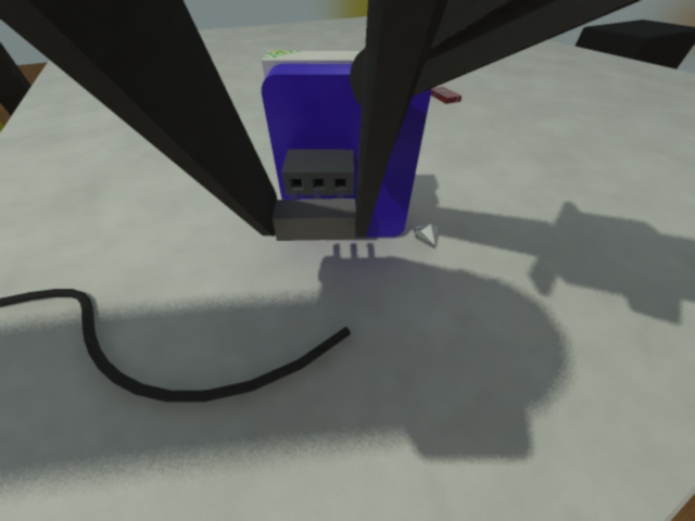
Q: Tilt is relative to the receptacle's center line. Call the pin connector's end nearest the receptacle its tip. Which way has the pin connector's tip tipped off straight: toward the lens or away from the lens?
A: Away from the lens, by 5°.

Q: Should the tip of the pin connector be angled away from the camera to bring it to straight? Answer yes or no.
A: no
